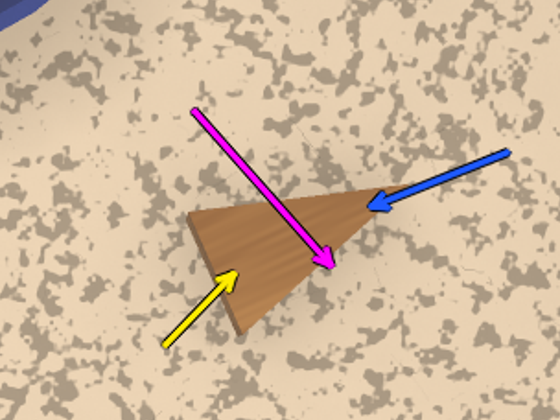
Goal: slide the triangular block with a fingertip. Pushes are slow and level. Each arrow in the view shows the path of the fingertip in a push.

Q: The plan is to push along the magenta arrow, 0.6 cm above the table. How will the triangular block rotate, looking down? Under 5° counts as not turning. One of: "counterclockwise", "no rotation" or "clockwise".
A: clockwise
